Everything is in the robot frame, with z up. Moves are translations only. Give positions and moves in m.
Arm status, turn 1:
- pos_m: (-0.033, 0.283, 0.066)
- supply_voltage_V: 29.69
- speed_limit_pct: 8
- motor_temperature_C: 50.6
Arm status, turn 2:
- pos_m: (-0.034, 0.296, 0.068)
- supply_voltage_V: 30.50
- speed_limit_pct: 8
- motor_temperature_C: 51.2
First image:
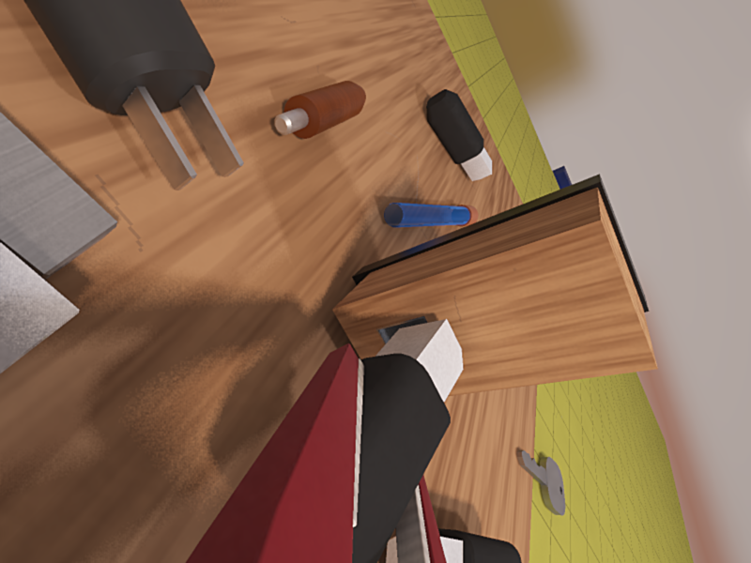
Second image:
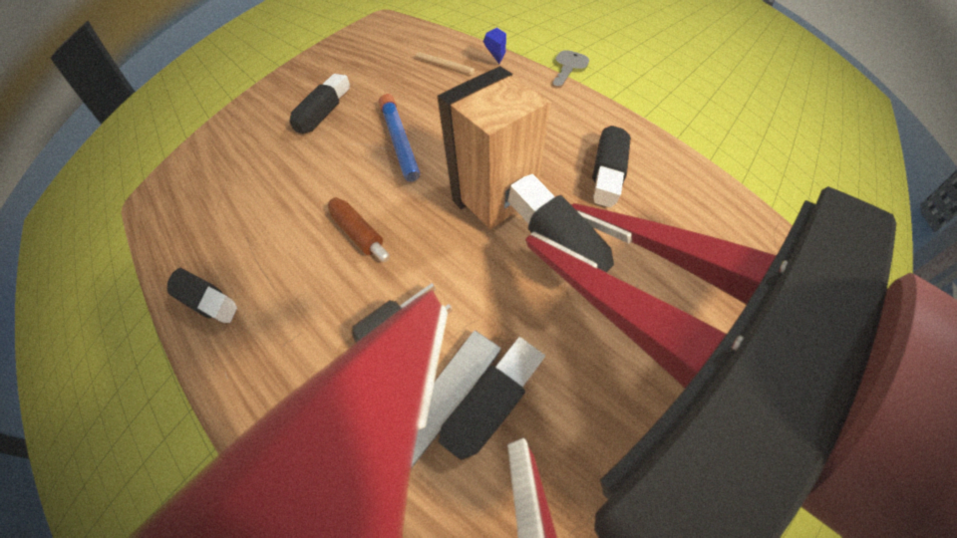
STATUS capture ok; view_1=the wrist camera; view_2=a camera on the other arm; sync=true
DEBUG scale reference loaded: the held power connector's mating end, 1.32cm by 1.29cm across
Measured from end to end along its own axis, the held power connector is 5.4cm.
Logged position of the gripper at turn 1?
(-0.033, 0.283, 0.066)

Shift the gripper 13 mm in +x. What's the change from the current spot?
(0.013, 0.000, 0.000)
